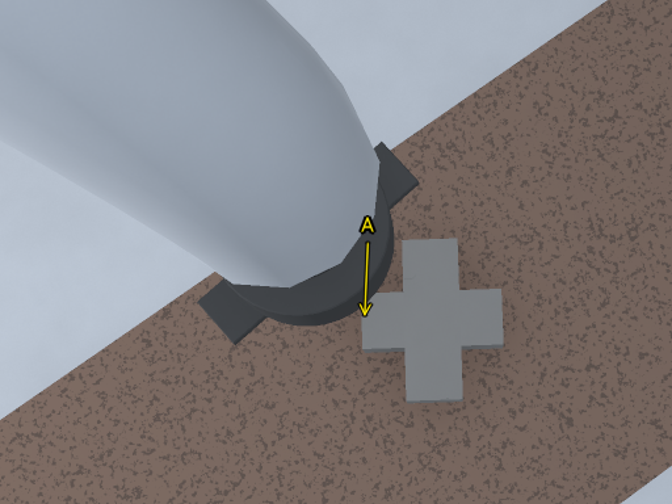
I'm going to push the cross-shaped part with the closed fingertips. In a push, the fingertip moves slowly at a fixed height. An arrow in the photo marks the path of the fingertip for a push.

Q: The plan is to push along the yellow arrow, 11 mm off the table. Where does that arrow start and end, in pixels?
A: From [367, 242] to [364, 314]

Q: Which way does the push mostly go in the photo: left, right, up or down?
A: down

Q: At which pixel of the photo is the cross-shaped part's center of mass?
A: [432, 321]

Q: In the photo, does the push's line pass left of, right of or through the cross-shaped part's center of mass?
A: Left of it

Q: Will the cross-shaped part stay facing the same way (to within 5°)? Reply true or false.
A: false
